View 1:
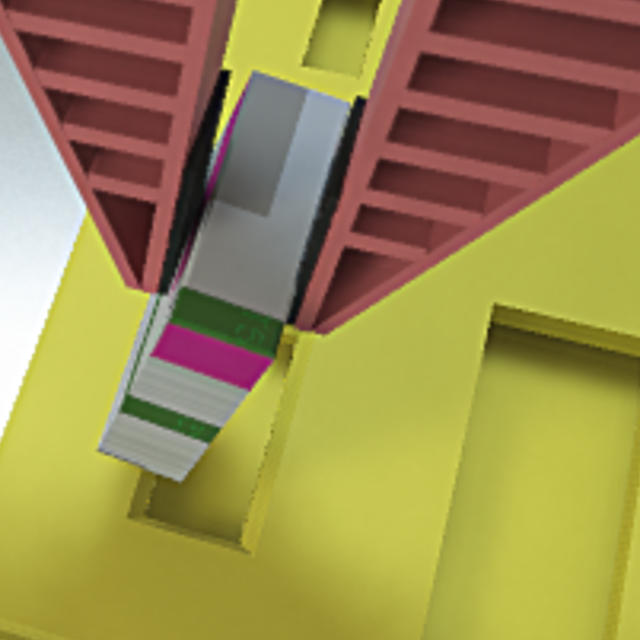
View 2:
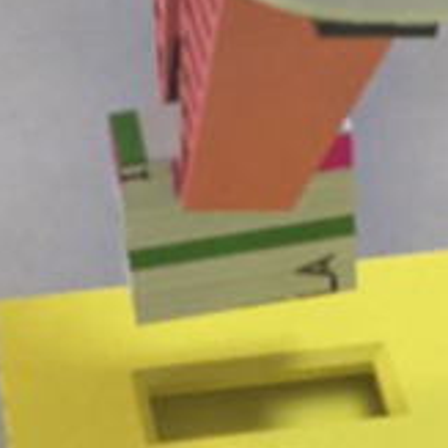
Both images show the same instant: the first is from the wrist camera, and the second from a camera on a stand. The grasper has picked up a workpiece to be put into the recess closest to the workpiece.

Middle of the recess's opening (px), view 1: (225, 416)
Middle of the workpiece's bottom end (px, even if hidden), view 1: (174, 358)
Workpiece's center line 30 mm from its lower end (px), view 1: (257, 218)
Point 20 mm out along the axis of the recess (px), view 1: (255, 326)
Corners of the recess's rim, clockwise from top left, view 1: (210, 306), (301, 329), (242, 537), (145, 510)
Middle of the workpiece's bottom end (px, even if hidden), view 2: (240, 282)
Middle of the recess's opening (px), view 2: (268, 391)
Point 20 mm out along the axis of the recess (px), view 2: (267, 278)
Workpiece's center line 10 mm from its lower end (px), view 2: (236, 234)
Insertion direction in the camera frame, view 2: [0.03, 0.86, 0.51]
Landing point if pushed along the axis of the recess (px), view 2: (241, 357)
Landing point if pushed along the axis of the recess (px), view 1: (160, 415)
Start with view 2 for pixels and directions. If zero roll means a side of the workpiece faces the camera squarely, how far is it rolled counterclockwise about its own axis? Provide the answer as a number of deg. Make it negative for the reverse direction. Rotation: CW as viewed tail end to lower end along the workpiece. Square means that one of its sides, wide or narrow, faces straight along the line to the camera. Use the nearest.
7
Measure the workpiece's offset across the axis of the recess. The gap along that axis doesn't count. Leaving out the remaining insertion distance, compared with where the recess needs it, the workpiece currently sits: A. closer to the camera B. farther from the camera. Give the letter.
B
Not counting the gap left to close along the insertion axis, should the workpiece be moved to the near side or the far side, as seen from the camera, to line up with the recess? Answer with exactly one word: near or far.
near
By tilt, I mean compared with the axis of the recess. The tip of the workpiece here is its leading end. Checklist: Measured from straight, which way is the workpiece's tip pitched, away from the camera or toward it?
The tip is pitched 10° away from the camera.
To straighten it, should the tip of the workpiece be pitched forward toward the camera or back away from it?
The tip should be pitched forward toward the camera.
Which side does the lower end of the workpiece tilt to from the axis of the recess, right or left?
Right
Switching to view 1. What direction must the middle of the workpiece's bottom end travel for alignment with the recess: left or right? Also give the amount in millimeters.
Right, 8.2 mm
